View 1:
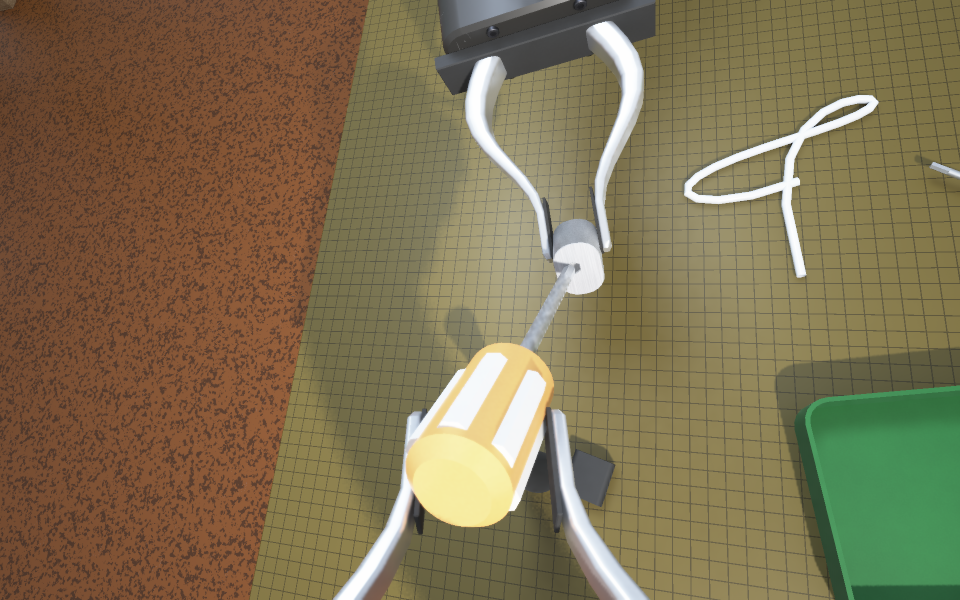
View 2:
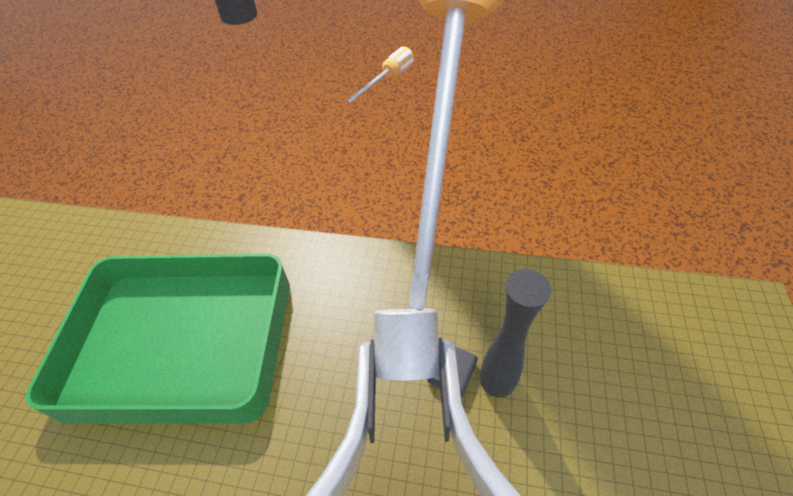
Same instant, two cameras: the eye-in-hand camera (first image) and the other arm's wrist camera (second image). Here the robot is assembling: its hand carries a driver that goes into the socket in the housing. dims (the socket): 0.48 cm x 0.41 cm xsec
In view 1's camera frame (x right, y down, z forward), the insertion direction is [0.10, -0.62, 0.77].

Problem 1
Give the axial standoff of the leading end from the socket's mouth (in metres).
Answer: 0.001 m

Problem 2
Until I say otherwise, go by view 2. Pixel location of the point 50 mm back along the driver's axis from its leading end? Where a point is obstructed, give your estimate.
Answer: (442, 112)

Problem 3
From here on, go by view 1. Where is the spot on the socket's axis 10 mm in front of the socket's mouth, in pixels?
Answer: (574, 285)

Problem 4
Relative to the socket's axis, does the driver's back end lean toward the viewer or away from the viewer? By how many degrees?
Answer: Toward, 15.9°

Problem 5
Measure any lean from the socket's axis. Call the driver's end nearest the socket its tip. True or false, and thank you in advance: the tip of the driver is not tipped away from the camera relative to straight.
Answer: False

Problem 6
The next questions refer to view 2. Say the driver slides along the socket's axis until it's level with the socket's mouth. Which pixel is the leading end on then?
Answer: (417, 310)

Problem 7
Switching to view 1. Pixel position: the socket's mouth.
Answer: (573, 268)

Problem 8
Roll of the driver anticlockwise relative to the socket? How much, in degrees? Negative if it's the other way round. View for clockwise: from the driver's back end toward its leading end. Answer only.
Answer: -12.1

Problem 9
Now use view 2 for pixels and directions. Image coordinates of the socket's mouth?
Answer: (411, 310)

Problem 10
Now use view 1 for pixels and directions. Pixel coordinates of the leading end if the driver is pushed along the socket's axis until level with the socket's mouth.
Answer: (569, 268)

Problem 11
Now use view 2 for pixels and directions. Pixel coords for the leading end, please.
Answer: (416, 307)

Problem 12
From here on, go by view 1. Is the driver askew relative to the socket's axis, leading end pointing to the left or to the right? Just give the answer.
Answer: Right

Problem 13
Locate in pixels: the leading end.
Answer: (569, 270)

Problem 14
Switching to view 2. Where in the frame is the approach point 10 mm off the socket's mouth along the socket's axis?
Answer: (410, 272)

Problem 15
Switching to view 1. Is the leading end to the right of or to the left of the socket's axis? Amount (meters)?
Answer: Left, 0.001 m

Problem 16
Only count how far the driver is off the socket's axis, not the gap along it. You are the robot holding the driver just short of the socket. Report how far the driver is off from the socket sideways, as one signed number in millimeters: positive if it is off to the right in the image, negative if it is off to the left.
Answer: -1 mm
